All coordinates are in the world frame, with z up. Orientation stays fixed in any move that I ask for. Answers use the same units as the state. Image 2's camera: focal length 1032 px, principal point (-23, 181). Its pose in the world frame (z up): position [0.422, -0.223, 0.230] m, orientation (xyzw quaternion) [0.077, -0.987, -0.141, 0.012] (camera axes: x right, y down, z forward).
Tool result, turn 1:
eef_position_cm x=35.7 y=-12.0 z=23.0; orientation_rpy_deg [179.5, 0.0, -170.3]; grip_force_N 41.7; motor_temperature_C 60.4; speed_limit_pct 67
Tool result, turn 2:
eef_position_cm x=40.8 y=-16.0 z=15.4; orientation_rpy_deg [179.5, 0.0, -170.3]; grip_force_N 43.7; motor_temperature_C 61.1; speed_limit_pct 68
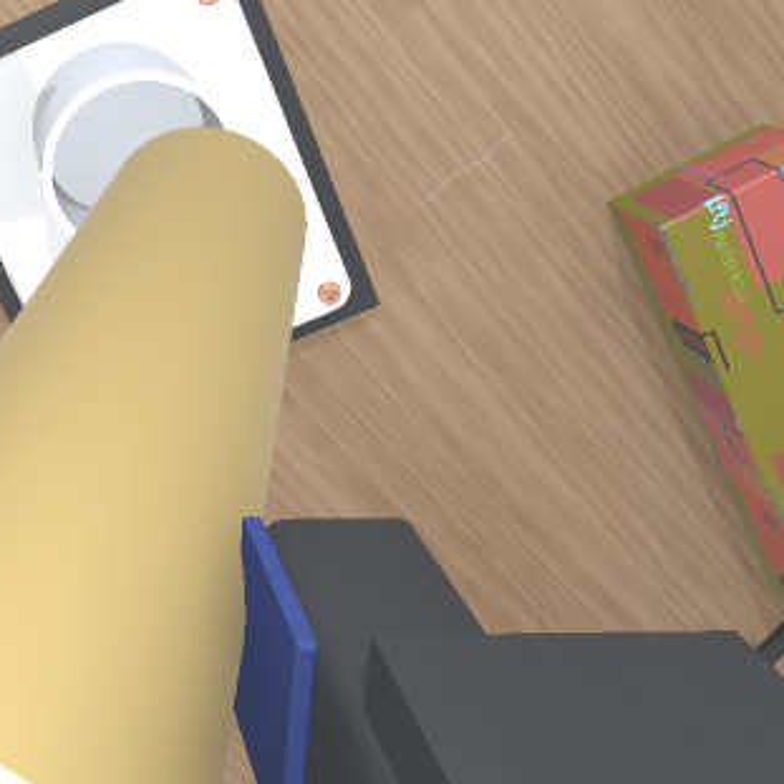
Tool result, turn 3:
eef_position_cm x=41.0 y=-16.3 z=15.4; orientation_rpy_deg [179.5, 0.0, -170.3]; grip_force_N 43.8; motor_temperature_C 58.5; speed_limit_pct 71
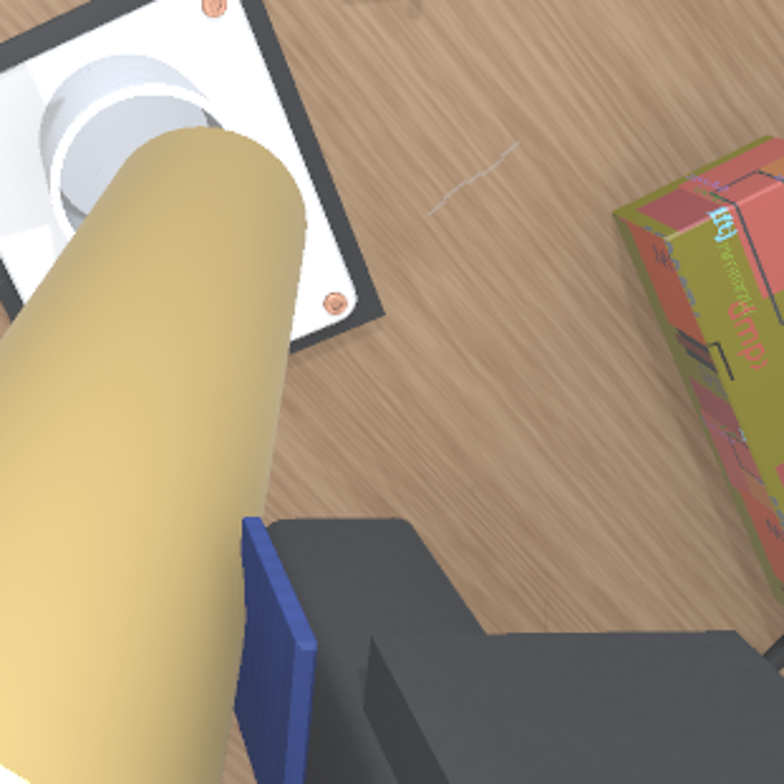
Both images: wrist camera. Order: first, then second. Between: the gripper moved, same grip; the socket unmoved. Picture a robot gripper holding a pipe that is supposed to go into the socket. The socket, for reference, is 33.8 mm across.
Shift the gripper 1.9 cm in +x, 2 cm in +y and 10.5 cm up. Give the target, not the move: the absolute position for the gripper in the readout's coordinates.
x=42.9 y=-14.3 z=25.9
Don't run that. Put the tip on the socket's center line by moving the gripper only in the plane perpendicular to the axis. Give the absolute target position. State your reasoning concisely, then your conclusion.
Now at x=41.0 y=-16.3 z=15.4
Move by x=0.5 y=0.1 z=0.0
x: 41.0 + 0.5 = 41.5
y: -16.3 + 0.1 = -16.2
z: 15.4 + 0.0 = 15.4
Final answer: x=41.5 y=-16.2 z=15.4
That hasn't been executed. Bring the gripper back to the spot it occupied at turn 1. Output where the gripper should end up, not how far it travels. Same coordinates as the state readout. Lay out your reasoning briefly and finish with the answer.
Now at x=41.0 y=-16.3 z=15.4
Move by x=-5.3 y=4.3 z=7.6
x: 41.0 - 5.3 = 35.7
y: -16.3 + 4.3 = -12.0
z: 15.4 + 7.6 = 23.0
Final answer: x=35.7 y=-12.0 z=23.0
